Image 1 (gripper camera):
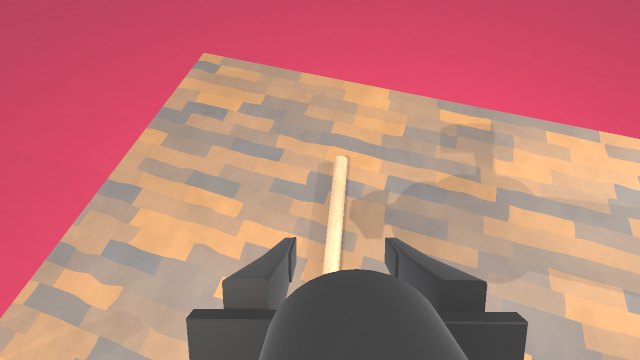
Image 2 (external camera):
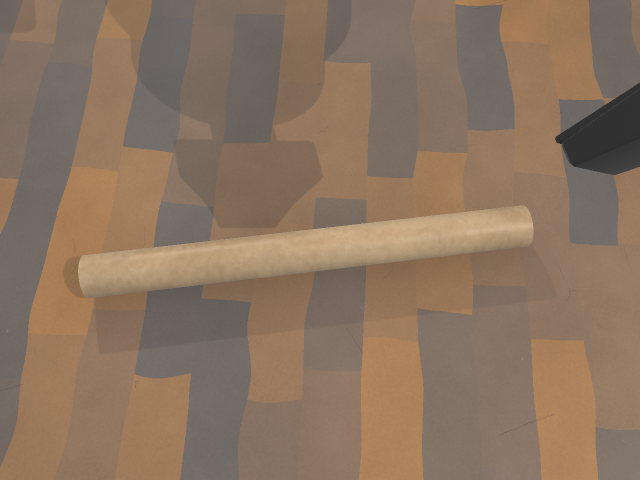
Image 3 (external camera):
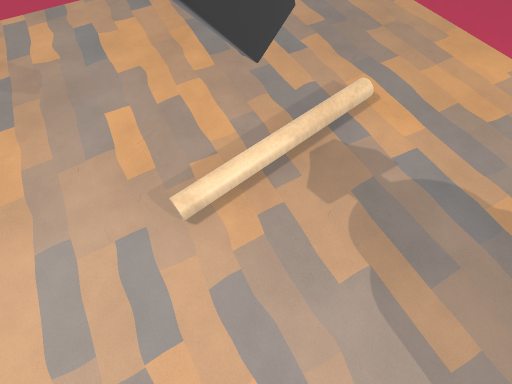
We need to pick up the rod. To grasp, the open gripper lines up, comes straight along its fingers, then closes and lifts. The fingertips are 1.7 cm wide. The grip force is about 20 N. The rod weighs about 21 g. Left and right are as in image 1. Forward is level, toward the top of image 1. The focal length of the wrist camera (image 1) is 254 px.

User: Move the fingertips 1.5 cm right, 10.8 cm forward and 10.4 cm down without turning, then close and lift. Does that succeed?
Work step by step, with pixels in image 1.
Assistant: Open fingertips: [321, 176] and [368, 176]
Their height above the table: 1.2 cm
Way in: clear.
The fingers overlap it by 1.1 cm from their tips.
Width at the pads: 1.6 cm
Once gripped, the pads press on it about 10° from head-on.
Weight: about 21 g
Center of mass: [335, 224]
The pads can hold that.
Answer: Yes
